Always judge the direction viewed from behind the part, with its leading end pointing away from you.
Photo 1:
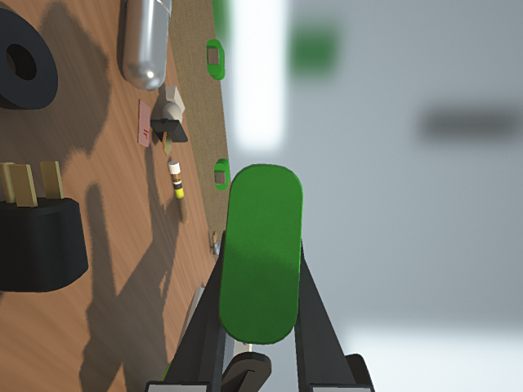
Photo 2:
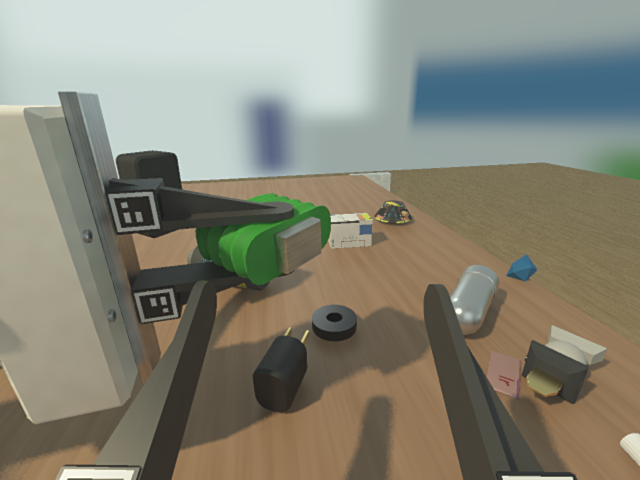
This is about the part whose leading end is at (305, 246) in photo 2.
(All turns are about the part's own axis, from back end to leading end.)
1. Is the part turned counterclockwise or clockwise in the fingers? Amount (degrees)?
3.5° clockwise
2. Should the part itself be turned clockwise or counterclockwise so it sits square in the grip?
Counterclockwise
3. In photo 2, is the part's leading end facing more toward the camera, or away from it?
Toward
